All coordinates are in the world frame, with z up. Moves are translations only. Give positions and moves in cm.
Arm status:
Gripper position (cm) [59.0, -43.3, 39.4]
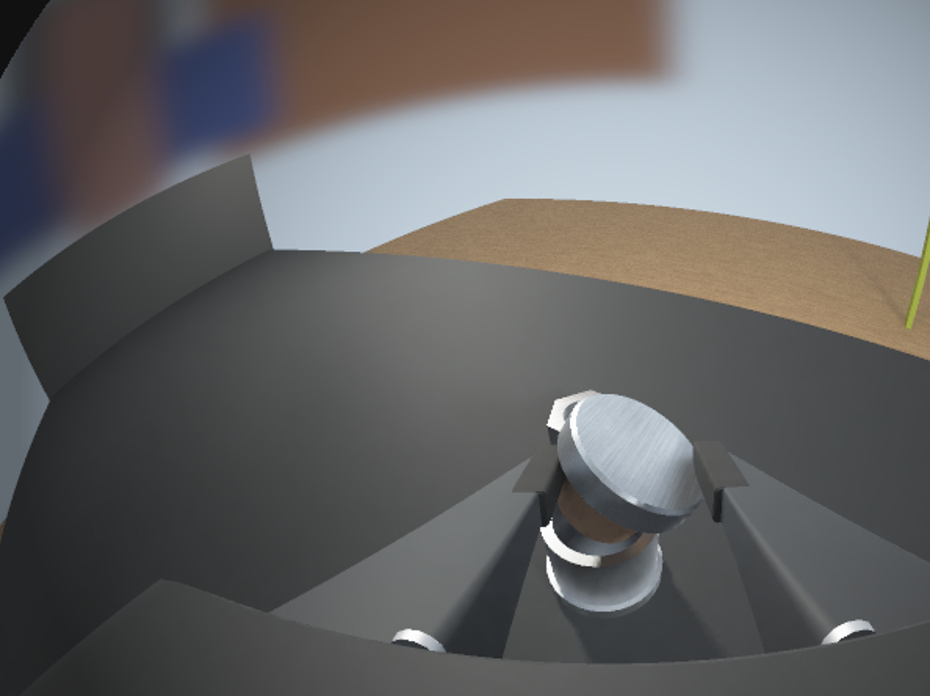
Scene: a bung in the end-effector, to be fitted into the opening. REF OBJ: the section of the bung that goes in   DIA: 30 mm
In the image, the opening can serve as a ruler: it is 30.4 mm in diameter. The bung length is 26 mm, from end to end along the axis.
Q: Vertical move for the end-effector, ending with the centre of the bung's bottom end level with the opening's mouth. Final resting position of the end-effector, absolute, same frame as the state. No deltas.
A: [59.0, -43.3, 38.6]
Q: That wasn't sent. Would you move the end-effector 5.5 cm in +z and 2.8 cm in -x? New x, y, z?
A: [56.2, -43.3, 44.9]
